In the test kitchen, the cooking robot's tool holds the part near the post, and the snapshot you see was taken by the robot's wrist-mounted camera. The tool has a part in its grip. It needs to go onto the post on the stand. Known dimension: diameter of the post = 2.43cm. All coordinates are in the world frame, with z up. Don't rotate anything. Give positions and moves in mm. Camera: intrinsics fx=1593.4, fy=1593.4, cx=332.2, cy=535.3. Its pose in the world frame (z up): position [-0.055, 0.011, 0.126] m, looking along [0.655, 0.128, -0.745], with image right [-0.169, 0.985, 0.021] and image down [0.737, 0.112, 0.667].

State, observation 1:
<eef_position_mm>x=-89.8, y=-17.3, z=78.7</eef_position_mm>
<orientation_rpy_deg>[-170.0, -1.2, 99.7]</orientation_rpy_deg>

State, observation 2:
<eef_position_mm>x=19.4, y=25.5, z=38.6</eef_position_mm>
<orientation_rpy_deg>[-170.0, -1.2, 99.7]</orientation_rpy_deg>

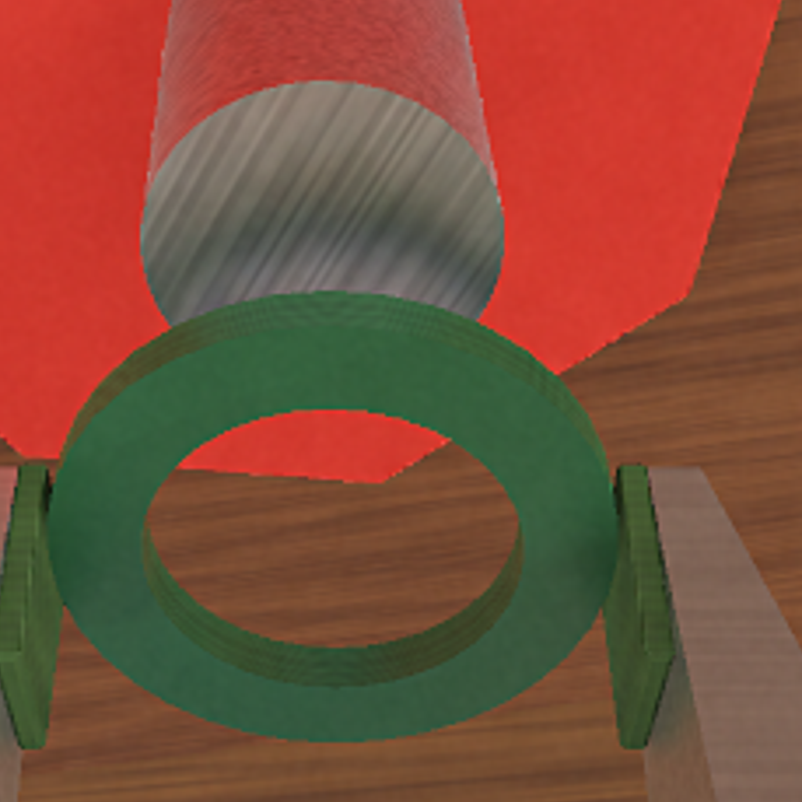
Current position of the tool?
x=19.4, y=25.5, z=38.6
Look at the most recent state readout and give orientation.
[-170.0, -1.2, 99.7]
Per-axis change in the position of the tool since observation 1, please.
x=109.2, y=42.8, z=-40.1
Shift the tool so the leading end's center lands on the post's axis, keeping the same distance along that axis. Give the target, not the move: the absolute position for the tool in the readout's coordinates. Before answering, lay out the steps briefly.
Now at x=19.4, y=25.5, z=38.6
Move by x=-18.4, y=-3.7, z=0.0
x: 19.4 - 18.4 = 1.0
y: 25.5 - 3.7 = 21.8
z: 38.6 + 0.0 = 38.6
Answer: x=1.0, y=21.8, z=38.6
